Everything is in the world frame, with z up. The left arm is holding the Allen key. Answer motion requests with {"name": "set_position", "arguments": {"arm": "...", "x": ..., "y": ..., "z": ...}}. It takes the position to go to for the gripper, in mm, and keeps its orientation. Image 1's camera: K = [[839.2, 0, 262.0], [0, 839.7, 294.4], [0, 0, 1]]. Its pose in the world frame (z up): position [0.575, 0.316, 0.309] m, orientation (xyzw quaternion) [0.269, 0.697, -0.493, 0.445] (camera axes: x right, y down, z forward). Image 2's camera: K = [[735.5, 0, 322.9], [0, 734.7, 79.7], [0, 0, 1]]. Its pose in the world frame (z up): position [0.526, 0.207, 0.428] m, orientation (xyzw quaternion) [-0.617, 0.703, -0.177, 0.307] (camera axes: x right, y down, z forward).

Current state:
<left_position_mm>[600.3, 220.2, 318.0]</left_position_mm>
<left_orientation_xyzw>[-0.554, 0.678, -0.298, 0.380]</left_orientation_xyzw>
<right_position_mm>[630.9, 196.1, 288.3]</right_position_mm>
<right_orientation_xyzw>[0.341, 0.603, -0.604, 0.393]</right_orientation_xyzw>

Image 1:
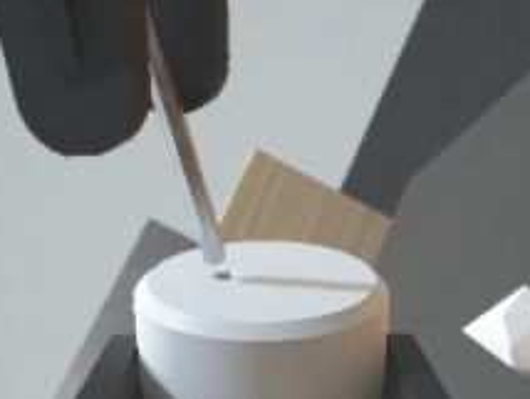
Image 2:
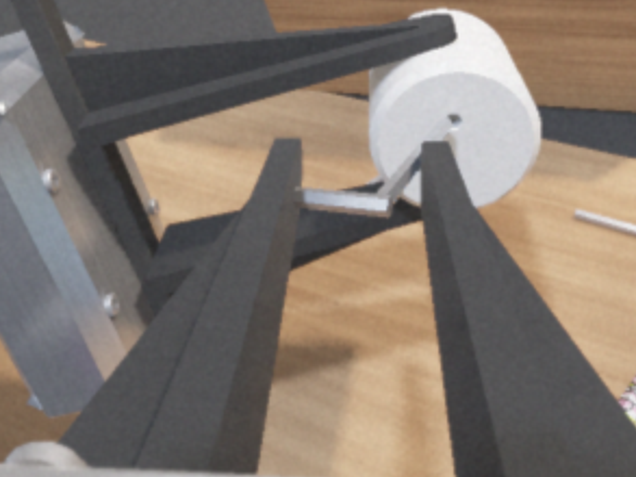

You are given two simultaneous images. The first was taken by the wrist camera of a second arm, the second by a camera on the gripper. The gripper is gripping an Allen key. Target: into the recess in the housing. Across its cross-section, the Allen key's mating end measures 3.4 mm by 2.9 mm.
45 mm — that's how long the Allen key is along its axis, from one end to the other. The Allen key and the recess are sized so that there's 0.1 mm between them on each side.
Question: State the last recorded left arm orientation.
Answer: [-0.554, 0.678, -0.298, 0.380]
